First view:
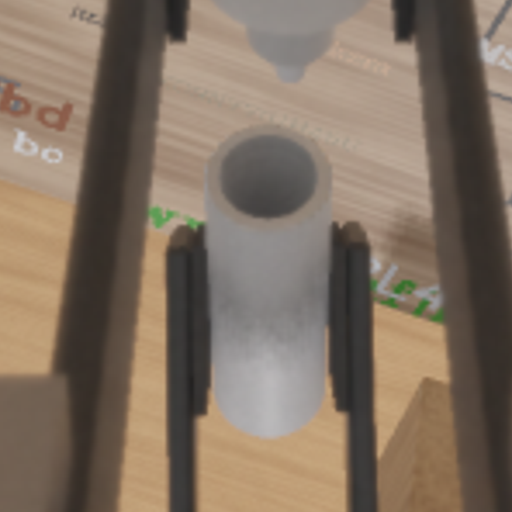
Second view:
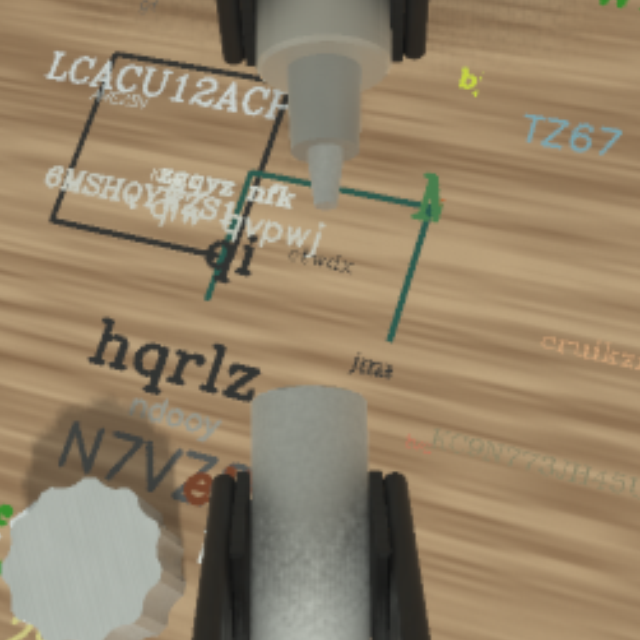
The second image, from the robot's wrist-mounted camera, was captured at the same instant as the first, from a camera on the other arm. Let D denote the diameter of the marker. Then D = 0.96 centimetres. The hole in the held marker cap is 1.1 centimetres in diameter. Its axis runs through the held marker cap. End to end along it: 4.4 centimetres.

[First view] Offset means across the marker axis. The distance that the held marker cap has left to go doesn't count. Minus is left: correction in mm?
2 mm
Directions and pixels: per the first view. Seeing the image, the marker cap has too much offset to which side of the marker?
The left
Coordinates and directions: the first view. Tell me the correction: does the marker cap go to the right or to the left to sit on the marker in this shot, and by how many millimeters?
To the right, 2 millimeters
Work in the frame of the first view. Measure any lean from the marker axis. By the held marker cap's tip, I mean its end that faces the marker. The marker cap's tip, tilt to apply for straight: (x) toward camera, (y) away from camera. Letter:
x
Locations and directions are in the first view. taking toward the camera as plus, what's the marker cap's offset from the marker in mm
-3 mm
